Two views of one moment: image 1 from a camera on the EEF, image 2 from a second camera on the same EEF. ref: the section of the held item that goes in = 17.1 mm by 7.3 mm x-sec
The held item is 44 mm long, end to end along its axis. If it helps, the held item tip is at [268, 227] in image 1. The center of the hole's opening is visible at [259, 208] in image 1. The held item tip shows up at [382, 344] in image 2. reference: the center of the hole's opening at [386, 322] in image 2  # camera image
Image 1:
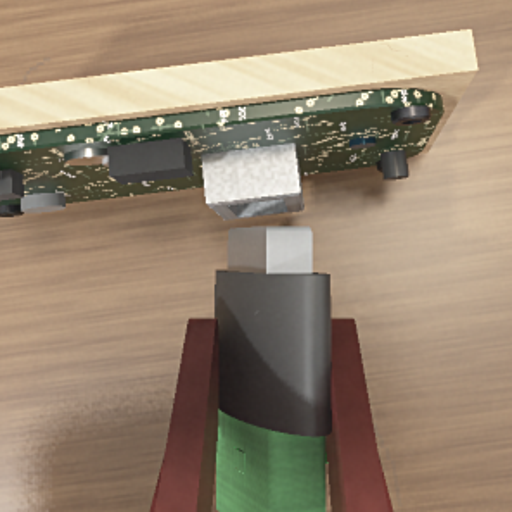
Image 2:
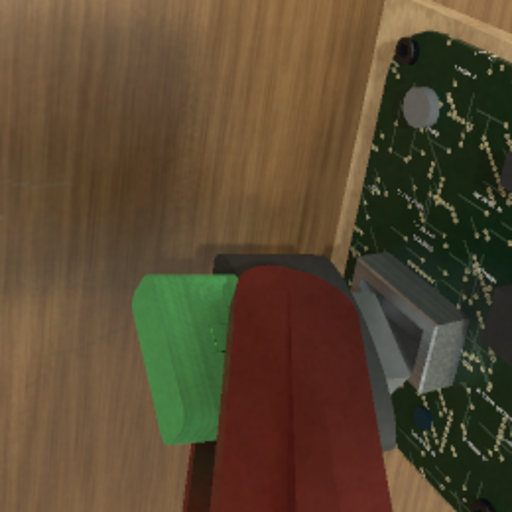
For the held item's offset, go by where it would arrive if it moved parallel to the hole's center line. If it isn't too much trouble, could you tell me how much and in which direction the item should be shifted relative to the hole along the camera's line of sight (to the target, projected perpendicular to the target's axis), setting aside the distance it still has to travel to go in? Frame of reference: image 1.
4.0 mm away from the camera
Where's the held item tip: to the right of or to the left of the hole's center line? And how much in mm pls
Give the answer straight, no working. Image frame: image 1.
Right, 1.1 mm
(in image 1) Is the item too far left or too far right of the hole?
right
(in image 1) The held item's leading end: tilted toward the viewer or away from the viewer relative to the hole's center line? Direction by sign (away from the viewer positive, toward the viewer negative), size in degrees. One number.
-4
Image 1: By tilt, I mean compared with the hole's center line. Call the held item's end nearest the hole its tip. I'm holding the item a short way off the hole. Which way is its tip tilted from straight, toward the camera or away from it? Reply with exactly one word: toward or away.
toward
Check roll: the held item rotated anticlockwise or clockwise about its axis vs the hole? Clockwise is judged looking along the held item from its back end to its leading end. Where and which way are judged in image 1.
Clockwise
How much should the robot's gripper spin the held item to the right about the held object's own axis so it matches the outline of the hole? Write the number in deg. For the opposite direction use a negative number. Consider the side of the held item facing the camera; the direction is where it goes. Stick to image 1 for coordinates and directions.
-25
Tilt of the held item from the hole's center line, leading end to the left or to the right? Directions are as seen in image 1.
Right
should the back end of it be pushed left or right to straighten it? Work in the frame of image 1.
right
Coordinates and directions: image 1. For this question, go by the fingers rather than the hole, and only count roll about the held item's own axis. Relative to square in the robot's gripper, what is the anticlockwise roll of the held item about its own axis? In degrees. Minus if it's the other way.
-22
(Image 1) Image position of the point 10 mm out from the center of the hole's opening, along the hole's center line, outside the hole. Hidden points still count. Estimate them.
[266, 271]
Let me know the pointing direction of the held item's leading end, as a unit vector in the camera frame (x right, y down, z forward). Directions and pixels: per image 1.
[0.00, -0.99, 0.15]
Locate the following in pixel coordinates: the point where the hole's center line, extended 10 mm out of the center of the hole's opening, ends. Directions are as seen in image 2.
[342, 332]
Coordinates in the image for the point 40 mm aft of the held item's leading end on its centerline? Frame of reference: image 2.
[181, 355]
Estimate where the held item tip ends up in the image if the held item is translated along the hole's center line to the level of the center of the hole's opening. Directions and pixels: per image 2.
[397, 340]
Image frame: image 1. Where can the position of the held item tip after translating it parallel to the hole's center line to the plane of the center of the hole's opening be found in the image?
[265, 205]
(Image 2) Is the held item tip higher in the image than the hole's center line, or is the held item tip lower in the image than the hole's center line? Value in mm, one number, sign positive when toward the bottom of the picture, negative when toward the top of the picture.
+3.5
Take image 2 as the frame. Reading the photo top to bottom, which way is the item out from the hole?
Toward the bottom
